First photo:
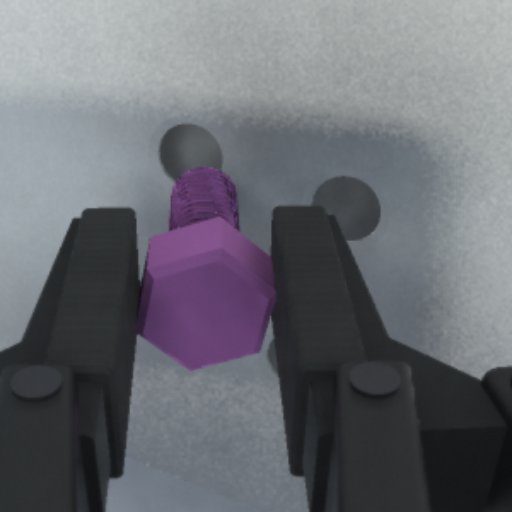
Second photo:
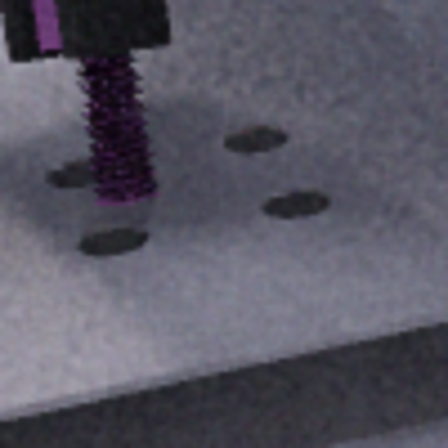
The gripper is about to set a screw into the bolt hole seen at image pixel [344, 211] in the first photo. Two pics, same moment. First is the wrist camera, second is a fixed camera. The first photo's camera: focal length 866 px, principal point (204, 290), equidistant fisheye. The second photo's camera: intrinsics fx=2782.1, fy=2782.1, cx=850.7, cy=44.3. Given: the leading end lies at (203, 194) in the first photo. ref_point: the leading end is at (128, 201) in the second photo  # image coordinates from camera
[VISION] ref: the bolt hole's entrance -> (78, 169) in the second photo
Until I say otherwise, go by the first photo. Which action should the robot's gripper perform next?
Swing the screw's back end 19° to the left and 6° toward the top of the picture, pivoting on its leading end. Shift the screw 21.0 mm to the right and 1.0 mm toward the bottom of the picture. Then push it straight in.
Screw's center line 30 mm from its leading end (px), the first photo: (205, 304)
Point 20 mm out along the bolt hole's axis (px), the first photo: (315, 265)
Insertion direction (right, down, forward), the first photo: [0.33, -0.42, 0.84]
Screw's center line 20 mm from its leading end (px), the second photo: (107, 68)
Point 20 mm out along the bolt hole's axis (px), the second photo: (62, 50)
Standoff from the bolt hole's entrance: 2.9 mm
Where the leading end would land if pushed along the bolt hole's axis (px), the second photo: (130, 218)
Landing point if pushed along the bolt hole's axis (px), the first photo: (210, 188)
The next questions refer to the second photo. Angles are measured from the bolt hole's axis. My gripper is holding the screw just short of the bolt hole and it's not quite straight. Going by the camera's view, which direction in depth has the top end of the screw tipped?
Away from the camera
